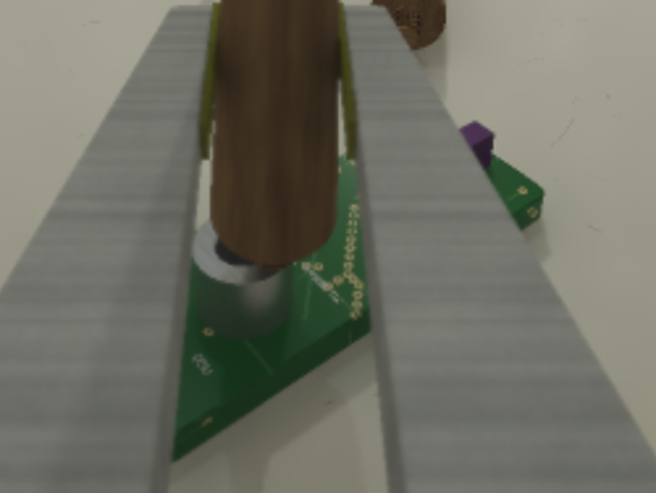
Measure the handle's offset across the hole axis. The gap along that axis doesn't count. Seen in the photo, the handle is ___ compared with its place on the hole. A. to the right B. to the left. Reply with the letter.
A
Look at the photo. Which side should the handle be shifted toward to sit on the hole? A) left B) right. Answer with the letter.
A
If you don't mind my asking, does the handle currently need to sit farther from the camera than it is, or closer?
farther
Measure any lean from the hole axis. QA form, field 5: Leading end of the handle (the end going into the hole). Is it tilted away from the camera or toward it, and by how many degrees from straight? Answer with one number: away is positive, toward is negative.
10°
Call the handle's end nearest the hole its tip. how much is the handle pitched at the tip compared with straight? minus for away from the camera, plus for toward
-10°
